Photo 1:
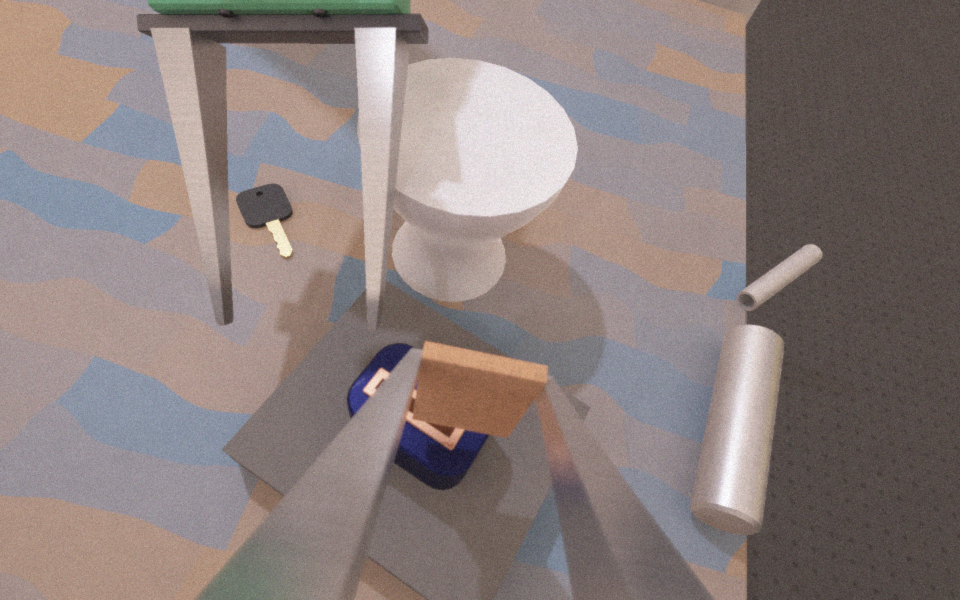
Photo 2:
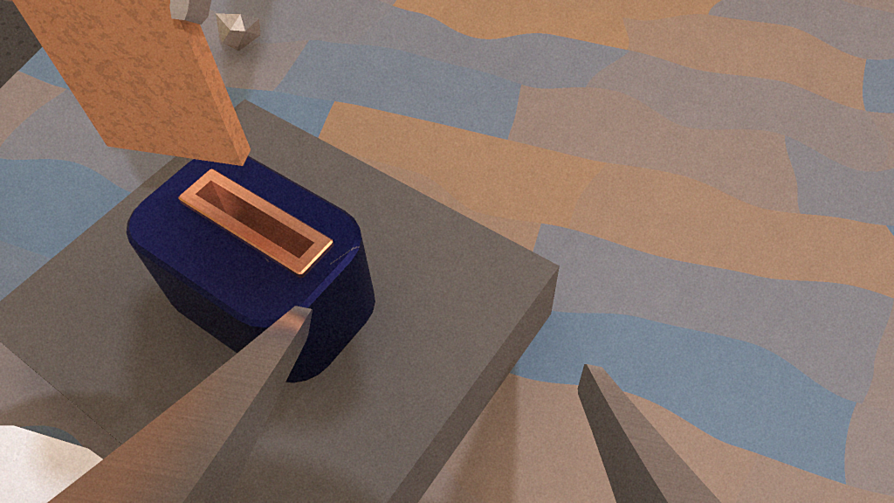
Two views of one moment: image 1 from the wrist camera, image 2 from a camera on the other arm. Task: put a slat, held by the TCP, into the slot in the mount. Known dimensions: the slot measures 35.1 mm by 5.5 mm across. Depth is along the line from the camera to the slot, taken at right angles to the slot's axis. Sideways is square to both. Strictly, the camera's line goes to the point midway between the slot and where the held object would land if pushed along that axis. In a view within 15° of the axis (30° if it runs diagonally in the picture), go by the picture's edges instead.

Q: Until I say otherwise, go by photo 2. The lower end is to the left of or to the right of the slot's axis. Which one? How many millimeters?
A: 9.0 mm left

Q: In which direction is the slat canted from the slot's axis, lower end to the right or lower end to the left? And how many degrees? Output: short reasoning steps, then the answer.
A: Lower end at [178, 148]
30 mm back along its center line: [125, 47]
If it were straight, that would be at [127, 45]
The difference has a component of 3.1 px to the left
At about 5.2 px/mm, that's 3.1 / 5.2 = 0.6 mm
Its back end leans asin(0.6 / 30) = 1° that way, so its lower end points to the right
Final answer: 1° right

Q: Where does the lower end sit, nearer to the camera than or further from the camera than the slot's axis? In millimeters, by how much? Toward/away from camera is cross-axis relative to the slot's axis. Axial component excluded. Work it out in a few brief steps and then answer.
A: Photo 2: lower end at [178, 148], slot at [253, 217]
Photo 1: lower end at [461, 422], slot at [415, 407]
Let g be the gap along the axis, d the offset away from photo 2's camera, and s the offset to the right in photo 2
s ≈ -9.0 mm
In photo 2 it looks 21.3 mm out along the axis: 0.66 g + 0.75 d + 0.03 s = 21.3
In photo 1 it looks -3.6 mm out along the axis: 0.31 g - 0.78 d - 0.55 s = -3.6
Solving: g = 13.9 mm, d = 16.5 mm
Final answer: 16.5 mm further

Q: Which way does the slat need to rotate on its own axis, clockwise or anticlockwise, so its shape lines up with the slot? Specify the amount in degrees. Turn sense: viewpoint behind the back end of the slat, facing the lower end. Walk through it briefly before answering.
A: Across its lower end, its midline runs from [112, 139] to [246, 158]
Matched to the slot, that would run from [130, 119] to [230, 179]
So it's rolled about 23° anticlockwise
Final answer: 23° clockwise
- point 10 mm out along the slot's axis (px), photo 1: [416, 398]
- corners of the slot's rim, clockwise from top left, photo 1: [382, 377], [457, 426], [449, 438], [374, 388]
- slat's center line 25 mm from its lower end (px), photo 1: [471, 397]
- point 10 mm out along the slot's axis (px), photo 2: [242, 191]
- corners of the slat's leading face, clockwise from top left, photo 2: [117, 131], [250, 150], [242, 166], [107, 146]
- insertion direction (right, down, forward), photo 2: [0.03, 0.57, 0.82]
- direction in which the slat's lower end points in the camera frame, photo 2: [0.05, 0.56, 0.83]
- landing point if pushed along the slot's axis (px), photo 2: [197, 186]
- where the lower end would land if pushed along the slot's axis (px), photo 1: [457, 432]

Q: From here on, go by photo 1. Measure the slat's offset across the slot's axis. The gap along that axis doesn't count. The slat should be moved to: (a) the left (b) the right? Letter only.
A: a

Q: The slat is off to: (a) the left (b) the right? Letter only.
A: b
